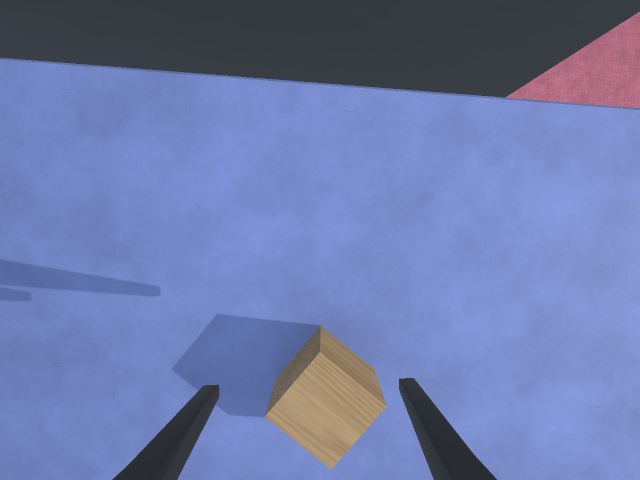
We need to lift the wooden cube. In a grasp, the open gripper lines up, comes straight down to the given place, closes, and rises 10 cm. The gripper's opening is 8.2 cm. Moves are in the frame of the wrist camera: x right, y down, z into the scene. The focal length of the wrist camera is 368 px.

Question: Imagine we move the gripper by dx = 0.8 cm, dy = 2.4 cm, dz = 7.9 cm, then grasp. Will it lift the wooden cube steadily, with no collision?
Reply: No.
